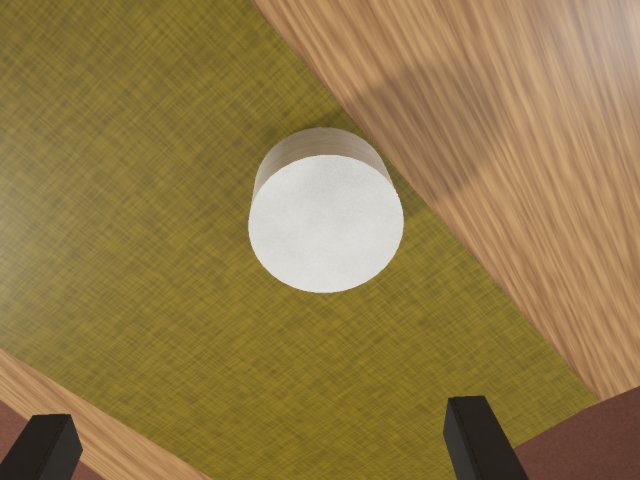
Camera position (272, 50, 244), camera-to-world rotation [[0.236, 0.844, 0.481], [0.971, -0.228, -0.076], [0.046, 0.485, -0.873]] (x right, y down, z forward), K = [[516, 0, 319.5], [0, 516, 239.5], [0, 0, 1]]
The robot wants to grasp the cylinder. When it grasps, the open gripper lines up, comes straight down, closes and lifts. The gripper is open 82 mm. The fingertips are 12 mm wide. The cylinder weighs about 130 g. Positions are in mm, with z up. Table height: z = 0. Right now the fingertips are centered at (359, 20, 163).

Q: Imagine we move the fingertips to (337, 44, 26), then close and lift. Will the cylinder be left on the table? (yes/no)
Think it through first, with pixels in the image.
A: Open fingertips: (223, 127) and (413, 123)
Their height above the table: 26 mm
Way in: clear.
Between the pads: nothing. They close 3 mm to the side of it.
Answer: yes

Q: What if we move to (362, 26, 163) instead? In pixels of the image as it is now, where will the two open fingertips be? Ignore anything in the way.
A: (107, 433) and (472, 417)

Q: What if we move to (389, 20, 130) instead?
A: (161, 409) and (429, 398)

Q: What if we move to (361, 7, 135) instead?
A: (73, 363) and (373, 351)

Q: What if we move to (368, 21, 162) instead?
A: (102, 456) and (456, 440)
